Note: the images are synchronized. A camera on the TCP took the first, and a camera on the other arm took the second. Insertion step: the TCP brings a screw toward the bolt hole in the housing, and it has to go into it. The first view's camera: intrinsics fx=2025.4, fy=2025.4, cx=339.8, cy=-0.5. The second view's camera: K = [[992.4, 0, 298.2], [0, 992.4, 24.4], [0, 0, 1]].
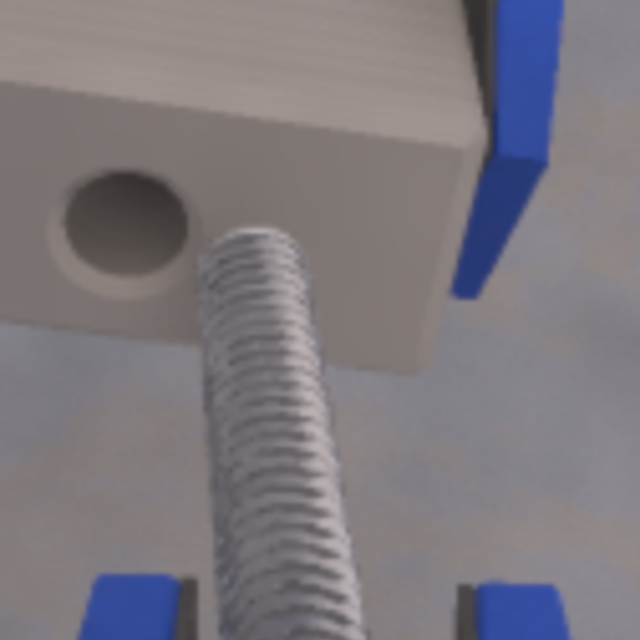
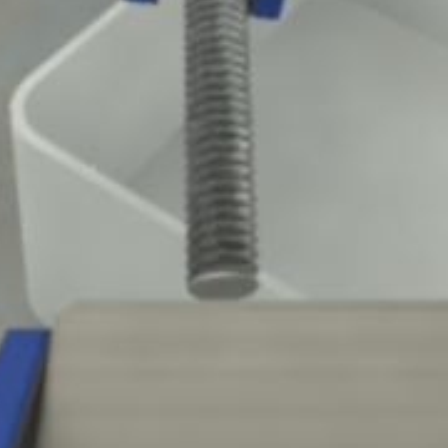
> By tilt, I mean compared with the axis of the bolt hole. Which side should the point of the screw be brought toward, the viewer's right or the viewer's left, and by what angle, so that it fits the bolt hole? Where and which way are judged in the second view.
The viewer's left, 4°
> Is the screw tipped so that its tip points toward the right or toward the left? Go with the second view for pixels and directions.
Its tip points toward the right.
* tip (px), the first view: (252, 271)
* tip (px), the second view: (223, 290)
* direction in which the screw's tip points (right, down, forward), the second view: [0.07, 0.83, -0.55]
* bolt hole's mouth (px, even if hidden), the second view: (307, 335)
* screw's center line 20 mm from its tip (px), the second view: (218, 122)
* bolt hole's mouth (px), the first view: (125, 234)
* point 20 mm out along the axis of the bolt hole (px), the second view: (306, 163)
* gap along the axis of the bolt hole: 4.4 mm
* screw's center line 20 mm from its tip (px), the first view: (273, 455)
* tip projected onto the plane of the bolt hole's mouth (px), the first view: (253, 236)
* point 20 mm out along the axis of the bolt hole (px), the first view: (104, 412)
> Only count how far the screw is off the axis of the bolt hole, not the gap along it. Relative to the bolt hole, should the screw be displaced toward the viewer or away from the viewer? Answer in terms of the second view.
Away from the viewer
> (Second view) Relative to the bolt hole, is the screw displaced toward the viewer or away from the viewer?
Toward the viewer
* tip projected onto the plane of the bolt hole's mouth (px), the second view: (221, 331)
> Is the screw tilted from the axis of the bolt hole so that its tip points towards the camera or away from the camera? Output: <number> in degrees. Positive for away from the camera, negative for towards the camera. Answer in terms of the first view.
1
